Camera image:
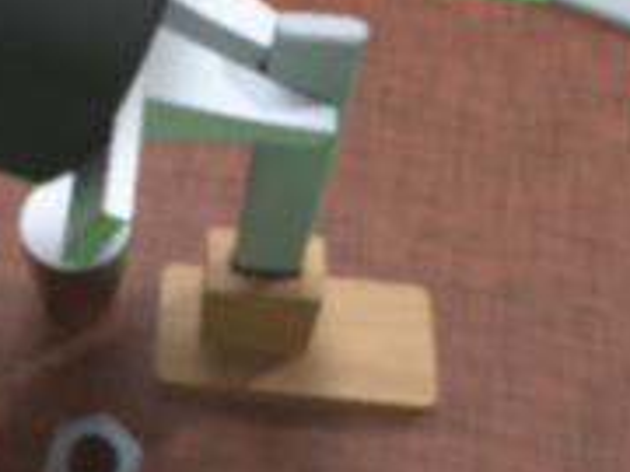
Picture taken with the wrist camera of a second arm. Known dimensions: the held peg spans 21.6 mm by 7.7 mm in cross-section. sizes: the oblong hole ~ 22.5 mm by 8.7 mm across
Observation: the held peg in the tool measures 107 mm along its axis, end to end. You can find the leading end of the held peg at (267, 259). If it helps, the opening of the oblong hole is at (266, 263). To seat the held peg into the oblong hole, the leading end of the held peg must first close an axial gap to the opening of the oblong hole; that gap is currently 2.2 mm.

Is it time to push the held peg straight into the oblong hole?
Yes. It's lined up and straight, so push it straight in.
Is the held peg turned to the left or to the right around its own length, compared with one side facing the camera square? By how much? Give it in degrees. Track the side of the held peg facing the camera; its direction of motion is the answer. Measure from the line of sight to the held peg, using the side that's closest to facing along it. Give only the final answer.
right, 11 degrees
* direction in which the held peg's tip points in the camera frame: [-0.03, 0.66, 0.75]
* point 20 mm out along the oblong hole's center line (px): (273, 228)
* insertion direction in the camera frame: [-0.03, 0.66, 0.75]
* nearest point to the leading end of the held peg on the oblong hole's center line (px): (266, 259)
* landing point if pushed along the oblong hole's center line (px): (266, 263)
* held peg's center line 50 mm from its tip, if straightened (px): (289, 165)
